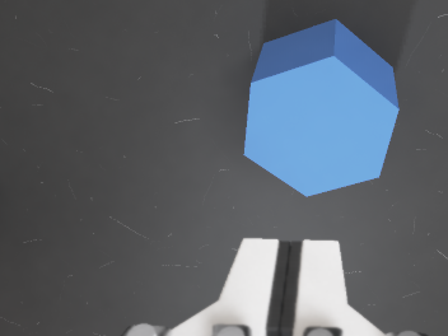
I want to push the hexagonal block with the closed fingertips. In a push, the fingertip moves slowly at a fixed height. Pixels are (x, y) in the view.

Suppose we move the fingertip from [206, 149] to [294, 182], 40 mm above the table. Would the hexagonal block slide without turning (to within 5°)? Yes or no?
No
